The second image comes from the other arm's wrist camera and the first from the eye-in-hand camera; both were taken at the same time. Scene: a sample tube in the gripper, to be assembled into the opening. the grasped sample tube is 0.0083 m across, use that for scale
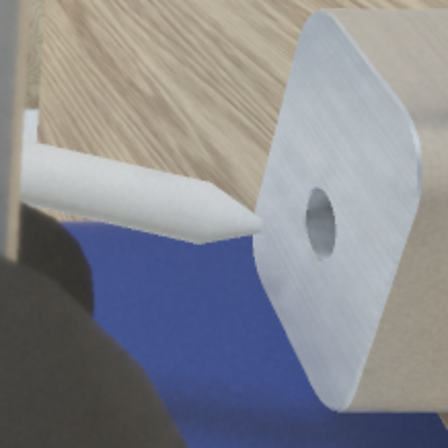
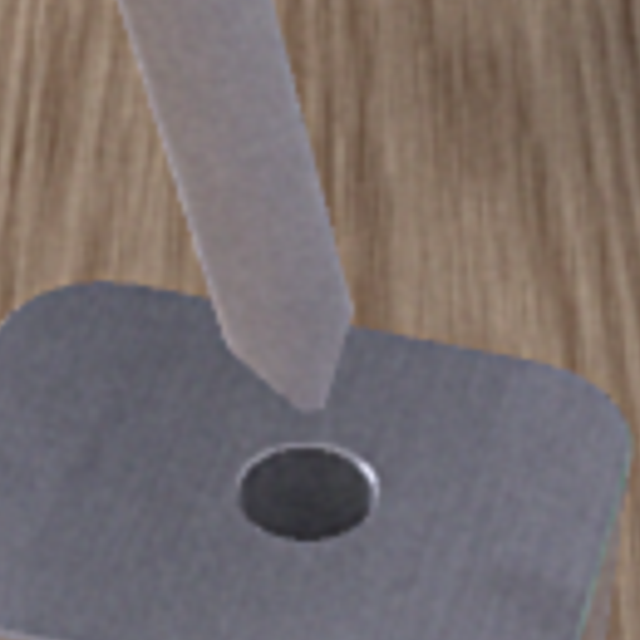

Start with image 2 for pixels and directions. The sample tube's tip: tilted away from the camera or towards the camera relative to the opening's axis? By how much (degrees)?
4 degrees away
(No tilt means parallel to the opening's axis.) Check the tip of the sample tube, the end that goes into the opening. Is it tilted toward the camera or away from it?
Away from it
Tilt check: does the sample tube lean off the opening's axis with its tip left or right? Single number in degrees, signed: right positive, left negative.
12
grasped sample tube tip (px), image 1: [259, 225]
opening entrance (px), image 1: [319, 224]
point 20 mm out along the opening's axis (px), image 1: [168, 224]
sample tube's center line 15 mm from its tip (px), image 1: [148, 200]
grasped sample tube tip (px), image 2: [310, 400]
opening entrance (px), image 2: [306, 490]
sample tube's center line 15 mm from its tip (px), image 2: [262, 231]
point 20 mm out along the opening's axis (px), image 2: [310, 256]
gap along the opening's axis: 8 mm
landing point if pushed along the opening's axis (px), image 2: [309, 489]
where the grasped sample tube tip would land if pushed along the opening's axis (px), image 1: [319, 225]
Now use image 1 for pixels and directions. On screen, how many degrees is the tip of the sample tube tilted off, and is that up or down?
13°, down
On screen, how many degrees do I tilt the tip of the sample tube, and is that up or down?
13°, up
